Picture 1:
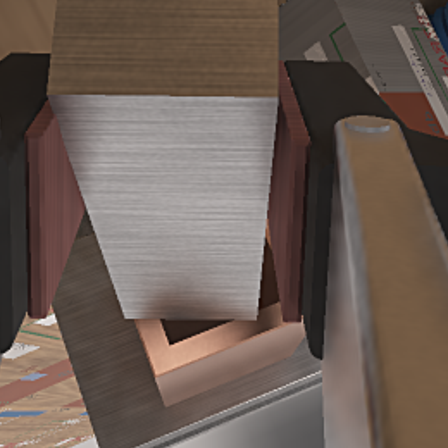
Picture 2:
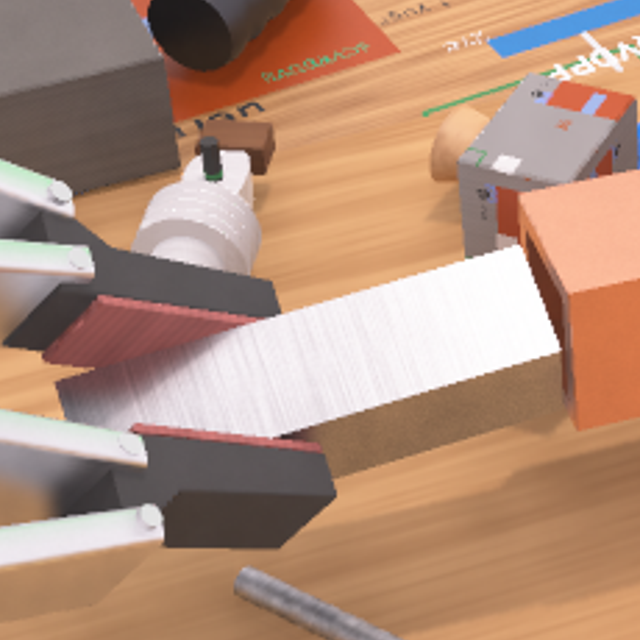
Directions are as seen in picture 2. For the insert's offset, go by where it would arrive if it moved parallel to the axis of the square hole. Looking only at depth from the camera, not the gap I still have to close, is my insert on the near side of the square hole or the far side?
It's on the near side.
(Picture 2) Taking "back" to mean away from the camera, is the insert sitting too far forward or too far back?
too far forward
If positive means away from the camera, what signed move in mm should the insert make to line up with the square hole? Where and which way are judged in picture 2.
+0.9 mm
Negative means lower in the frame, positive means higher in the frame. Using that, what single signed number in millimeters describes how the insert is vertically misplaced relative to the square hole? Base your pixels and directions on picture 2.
-2.7 mm
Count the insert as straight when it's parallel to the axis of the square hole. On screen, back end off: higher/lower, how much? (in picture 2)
Lower, 4°
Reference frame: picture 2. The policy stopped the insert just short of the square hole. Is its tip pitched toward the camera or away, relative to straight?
Its tip is pitched toward the camera.
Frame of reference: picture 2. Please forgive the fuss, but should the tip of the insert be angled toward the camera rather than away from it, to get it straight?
No
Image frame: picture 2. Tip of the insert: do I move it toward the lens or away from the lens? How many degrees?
Away from the lens, 4°
